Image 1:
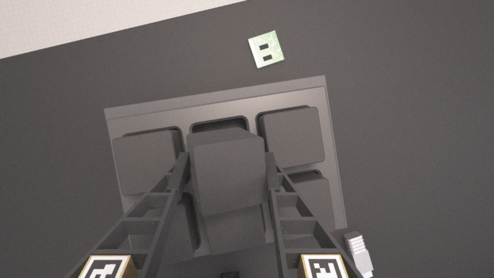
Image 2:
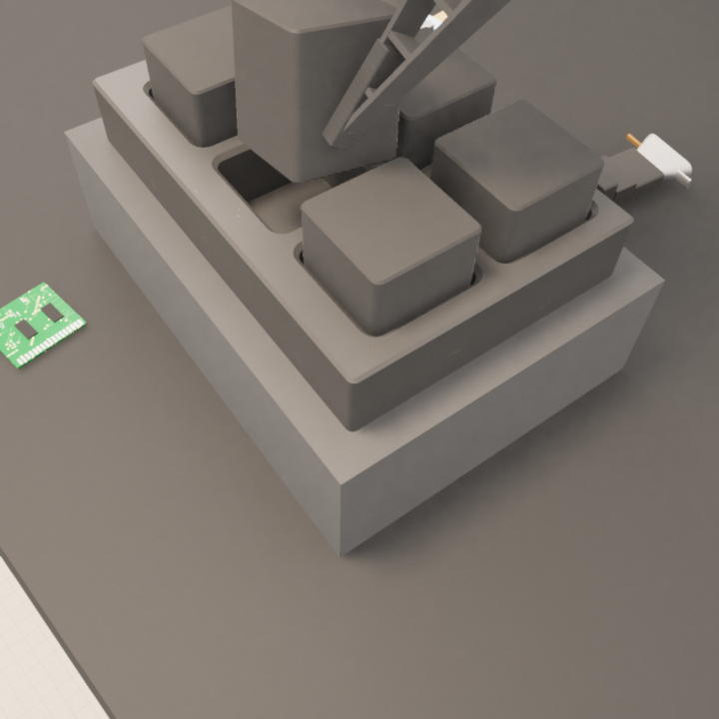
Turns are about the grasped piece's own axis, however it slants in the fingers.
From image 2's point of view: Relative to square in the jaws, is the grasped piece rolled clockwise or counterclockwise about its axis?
Counterclockwise

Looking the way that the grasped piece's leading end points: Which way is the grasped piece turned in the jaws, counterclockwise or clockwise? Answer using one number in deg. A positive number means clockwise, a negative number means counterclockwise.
-5
